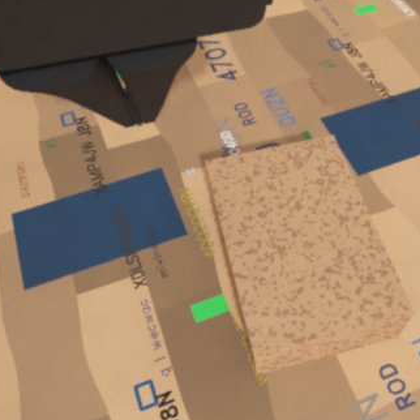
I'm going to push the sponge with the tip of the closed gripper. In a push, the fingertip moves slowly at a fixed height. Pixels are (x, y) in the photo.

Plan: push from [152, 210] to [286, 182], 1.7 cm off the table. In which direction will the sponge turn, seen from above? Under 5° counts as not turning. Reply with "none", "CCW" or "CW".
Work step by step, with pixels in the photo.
In the photo, it goes mostly right.
The center of mass is at [298, 246]. Projected to the push's height, it's at [298, 241].
The push's line passes above the center of mass.
Pushing right, above the center of mass, turns it clockwise.
Answer: CW
